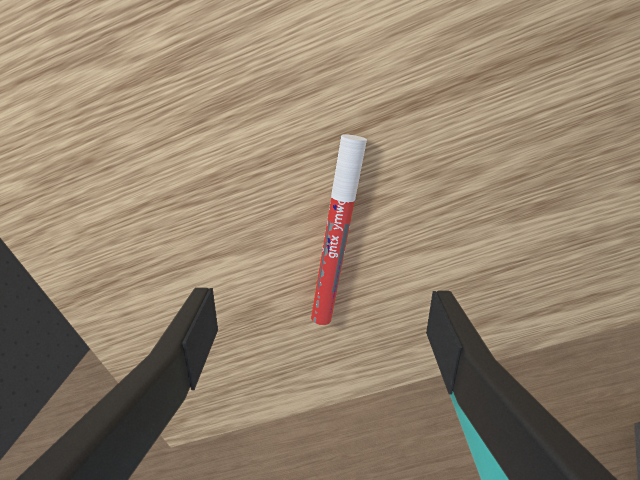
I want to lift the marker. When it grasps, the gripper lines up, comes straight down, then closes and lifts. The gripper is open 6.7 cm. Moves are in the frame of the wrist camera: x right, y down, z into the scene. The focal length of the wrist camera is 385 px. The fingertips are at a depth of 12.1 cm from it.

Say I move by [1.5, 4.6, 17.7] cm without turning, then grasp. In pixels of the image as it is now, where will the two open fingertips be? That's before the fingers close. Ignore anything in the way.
[296, 327] and [383, 328]

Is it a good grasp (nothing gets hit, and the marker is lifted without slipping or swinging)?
No.

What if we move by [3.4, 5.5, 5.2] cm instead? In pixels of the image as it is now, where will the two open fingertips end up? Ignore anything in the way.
[323, 411] and [473, 413]

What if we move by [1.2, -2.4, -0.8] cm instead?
[249, 231] and [477, 233]

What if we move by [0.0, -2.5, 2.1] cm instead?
[231, 232] and [412, 234]

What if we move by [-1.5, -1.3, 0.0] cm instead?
[168, 268] and [381, 271]

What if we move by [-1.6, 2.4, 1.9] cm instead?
[185, 364] and [369, 367]

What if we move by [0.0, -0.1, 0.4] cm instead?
[218, 305] and [425, 308]

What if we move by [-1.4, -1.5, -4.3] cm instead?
[90, 275] and [419, 279]
